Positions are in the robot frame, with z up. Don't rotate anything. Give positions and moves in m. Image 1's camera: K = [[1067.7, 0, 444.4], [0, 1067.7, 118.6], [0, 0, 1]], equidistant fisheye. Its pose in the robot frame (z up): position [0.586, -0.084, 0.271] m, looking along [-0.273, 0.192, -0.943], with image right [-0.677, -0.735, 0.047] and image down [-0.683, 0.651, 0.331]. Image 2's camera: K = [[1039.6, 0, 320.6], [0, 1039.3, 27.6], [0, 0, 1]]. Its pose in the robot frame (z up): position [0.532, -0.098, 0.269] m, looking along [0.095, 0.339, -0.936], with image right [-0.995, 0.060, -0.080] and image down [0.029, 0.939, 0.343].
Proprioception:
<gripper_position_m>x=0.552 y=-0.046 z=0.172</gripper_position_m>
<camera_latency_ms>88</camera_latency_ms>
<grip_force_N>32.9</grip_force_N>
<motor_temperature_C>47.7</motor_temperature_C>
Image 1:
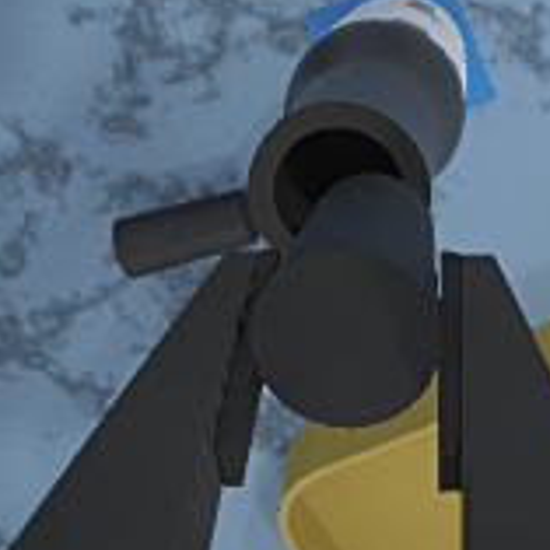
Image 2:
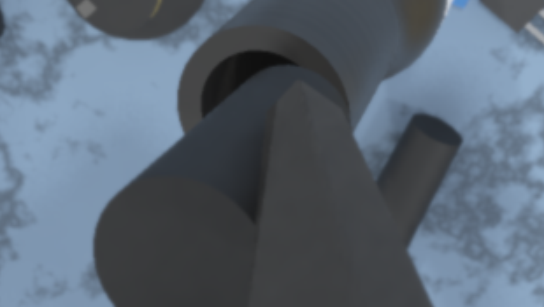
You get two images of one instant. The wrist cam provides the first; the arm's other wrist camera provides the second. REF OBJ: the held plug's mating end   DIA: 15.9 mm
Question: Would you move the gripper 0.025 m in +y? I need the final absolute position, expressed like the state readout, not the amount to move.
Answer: x=0.552 y=-0.021 z=0.172

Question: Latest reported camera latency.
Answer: 88 ms
